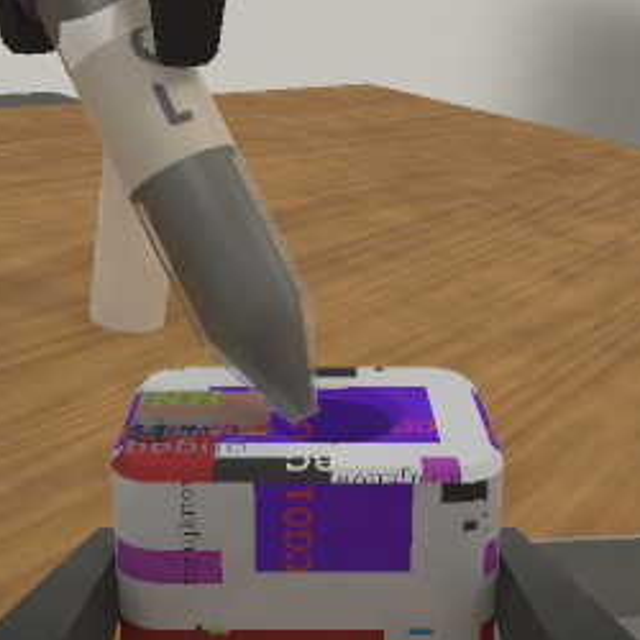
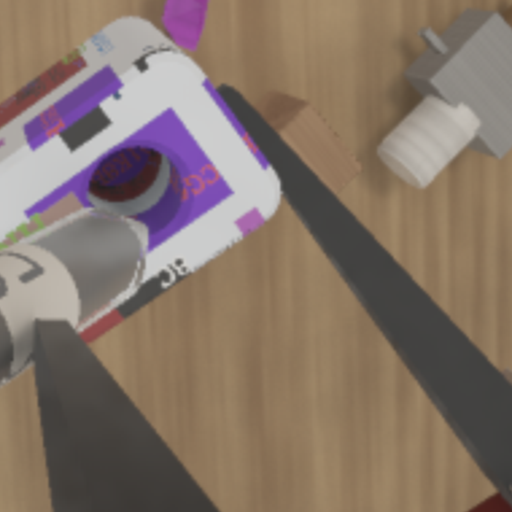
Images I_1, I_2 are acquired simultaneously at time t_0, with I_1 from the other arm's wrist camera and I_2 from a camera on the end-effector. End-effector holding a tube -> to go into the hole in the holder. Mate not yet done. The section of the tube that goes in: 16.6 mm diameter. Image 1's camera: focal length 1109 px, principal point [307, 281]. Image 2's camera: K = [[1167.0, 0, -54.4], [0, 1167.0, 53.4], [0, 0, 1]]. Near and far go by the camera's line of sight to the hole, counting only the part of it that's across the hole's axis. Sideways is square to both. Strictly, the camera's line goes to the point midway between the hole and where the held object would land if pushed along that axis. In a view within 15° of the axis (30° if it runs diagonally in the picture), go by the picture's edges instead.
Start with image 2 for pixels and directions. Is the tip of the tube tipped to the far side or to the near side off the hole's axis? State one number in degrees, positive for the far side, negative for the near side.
+19.0
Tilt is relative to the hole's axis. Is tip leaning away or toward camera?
away
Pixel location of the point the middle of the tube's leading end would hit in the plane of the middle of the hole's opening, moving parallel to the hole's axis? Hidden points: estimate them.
[136, 230]
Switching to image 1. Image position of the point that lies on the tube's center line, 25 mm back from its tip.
[224, 256]
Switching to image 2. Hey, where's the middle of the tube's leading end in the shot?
[138, 232]
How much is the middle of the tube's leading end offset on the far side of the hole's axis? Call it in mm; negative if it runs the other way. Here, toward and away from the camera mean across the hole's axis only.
+5.9
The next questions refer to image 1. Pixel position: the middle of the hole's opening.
[332, 412]
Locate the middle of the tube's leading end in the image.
[304, 419]
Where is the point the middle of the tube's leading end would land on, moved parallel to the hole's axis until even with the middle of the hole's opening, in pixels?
[304, 428]
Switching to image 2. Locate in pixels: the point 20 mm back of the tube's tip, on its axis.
[85, 264]
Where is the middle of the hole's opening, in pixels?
[137, 195]
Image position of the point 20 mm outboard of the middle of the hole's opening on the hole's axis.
[157, 232]
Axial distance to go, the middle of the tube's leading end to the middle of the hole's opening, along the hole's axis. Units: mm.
1.3 mm
